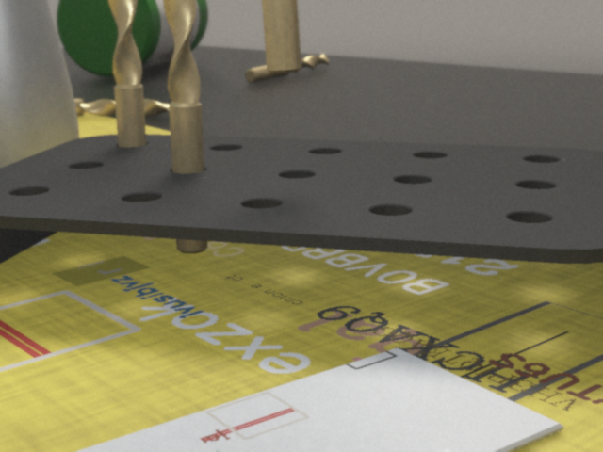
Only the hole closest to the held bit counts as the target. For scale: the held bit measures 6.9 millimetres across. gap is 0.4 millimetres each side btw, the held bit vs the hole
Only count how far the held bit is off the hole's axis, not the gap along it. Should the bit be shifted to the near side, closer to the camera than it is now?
No
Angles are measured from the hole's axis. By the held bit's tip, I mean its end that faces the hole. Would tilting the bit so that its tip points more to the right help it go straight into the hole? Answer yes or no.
no
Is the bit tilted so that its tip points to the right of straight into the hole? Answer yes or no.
yes
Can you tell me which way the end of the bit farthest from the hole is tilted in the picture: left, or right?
Left
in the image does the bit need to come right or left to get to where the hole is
right
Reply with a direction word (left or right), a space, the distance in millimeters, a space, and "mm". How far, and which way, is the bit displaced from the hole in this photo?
left 2.1 mm
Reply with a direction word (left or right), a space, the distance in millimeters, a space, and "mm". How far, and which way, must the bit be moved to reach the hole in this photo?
right 2.1 mm
